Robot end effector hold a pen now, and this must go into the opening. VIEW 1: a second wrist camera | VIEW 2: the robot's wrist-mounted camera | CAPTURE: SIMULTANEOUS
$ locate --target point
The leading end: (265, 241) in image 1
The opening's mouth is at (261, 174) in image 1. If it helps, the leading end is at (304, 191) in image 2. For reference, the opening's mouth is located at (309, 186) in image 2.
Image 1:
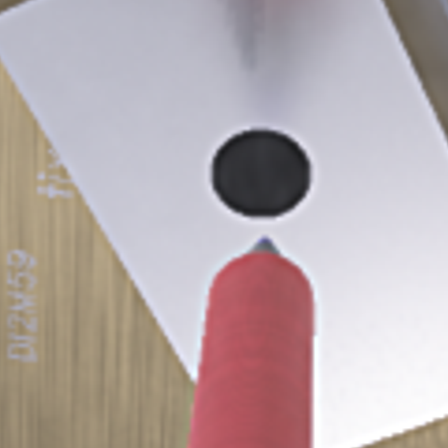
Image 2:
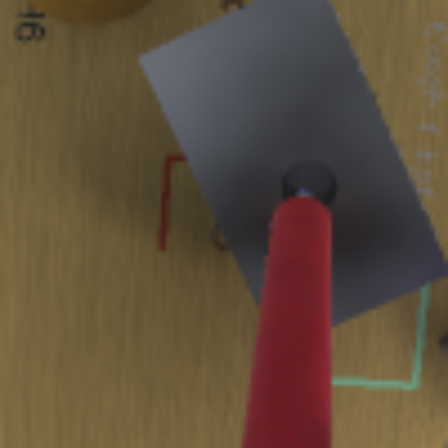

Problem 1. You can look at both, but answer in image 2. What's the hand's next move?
Swing the pen's back end 12 degrees toward the top of the picture, pivoting on its leading end. Move the pen 0.7 mm to the right and 0.5 mm toward the bottom of the picture. Then slide it straight in.
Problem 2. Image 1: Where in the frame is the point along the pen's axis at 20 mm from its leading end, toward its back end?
(259, 323)
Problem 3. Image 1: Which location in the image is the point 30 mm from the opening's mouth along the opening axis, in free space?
(251, 353)
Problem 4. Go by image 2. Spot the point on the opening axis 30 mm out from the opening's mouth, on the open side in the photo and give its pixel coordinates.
(306, 210)
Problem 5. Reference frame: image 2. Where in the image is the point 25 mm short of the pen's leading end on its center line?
(300, 247)
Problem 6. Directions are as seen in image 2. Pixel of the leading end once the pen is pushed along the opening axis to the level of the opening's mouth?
(305, 183)
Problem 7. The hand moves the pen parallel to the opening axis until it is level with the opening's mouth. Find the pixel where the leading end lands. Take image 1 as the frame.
(268, 179)
